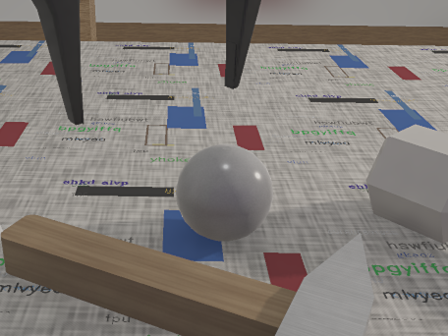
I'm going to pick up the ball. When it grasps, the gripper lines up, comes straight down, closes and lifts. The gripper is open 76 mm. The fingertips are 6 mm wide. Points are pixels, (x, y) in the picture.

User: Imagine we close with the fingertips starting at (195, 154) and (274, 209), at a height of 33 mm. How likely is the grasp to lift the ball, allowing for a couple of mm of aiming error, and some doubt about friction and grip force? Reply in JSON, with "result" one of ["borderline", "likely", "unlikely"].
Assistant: {"result": "likely"}
